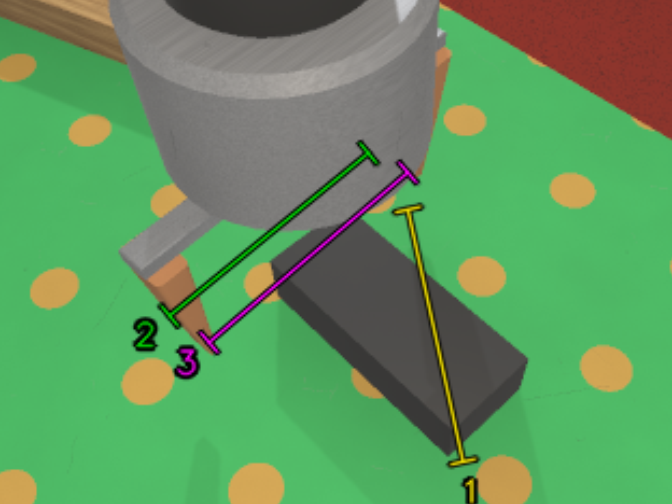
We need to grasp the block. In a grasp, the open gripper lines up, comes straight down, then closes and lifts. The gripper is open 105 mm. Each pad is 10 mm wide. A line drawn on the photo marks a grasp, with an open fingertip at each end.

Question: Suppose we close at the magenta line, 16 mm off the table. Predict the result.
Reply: It's held firmly, and lifts cleanly.
